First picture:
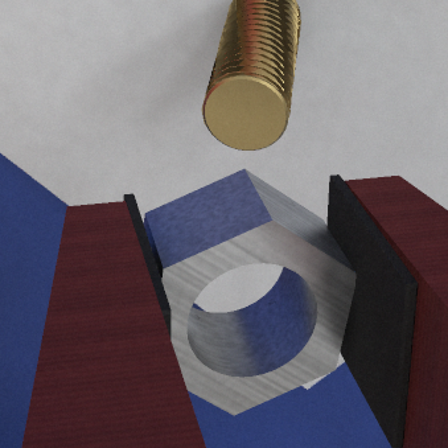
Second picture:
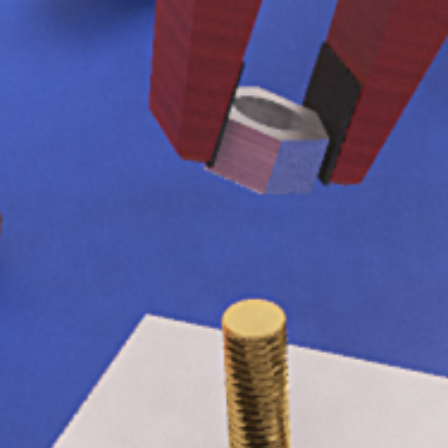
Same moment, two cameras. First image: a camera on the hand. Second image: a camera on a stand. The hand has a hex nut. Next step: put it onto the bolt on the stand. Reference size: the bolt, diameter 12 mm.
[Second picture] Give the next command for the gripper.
Tilt the hex nut's back end 19 degrees left and 10 degrees towards the camera, pivoting on its leading end. Shift the hex nut 1.0 mm left and 0.7 mm towards the camera. Then guide it straight on.
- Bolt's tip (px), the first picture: (244, 115)
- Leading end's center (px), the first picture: (226, 260)
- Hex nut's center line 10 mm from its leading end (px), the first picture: (252, 320)
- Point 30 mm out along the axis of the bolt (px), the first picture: (216, 255)
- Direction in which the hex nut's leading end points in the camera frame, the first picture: [-0.15, -0.32, 0.94]
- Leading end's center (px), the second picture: (252, 167)
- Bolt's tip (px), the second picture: (253, 317)
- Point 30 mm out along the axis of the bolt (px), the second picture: (247, 176)
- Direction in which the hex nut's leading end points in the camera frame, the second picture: [-0.34, 0.83, 0.44]
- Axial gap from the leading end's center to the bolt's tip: 31.3 mm
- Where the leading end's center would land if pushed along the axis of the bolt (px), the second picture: (259, 314)
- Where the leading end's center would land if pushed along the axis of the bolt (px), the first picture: (253, 113)

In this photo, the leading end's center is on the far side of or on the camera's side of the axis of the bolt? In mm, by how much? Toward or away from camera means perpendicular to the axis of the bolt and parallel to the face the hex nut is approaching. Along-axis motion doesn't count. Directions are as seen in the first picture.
0.6 mm to the camera's side
